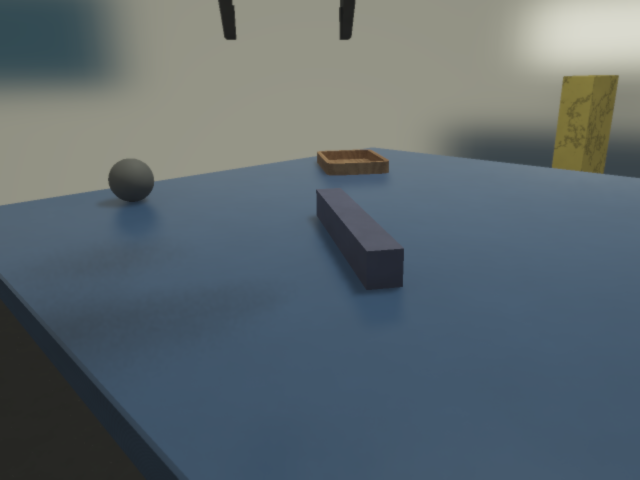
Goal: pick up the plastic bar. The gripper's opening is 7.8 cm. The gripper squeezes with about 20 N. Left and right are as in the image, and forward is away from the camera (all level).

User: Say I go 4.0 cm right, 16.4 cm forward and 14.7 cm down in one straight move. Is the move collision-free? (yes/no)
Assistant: yes
